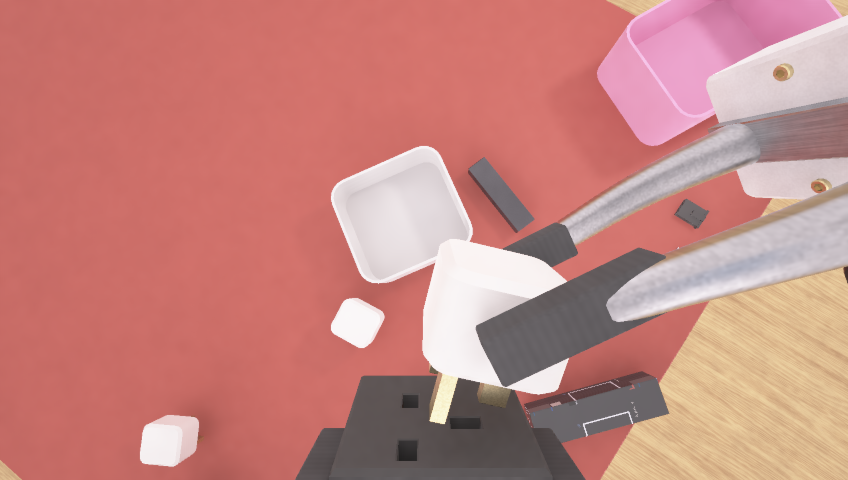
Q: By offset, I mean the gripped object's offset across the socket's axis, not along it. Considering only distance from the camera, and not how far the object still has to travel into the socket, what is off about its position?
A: It is too far from the camera

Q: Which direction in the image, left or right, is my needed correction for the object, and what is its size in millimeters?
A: Left, 7.5 mm

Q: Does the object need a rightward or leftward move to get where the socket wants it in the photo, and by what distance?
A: Leftward, 7.5 mm

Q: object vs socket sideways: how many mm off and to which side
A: 7.5 mm, right

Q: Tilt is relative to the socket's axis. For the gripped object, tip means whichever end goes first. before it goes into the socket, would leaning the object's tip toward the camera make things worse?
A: no

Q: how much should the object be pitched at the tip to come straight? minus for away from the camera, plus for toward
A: +2°

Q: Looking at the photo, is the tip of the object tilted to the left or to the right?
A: To the left.

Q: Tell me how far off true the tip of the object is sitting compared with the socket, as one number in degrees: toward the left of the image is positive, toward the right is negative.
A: 14°

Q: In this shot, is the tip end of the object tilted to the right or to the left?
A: It's tilted to the left.
